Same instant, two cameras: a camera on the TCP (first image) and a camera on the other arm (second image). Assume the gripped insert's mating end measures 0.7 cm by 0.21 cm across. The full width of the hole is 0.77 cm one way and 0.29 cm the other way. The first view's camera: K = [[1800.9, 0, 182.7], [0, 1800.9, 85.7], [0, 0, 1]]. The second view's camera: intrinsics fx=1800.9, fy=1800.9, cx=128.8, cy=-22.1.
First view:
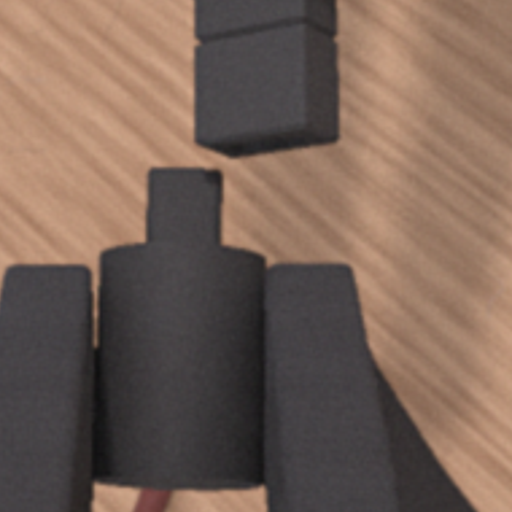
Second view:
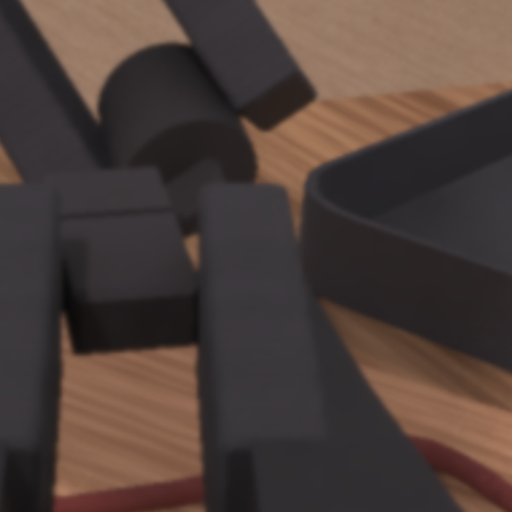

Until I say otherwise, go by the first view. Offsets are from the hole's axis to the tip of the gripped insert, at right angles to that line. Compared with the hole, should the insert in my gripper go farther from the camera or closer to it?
It should go closer to the camera.

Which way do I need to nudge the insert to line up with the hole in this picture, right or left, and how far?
Right, 7.3 mm

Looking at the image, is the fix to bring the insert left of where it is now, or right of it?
The fix is to bring it right.
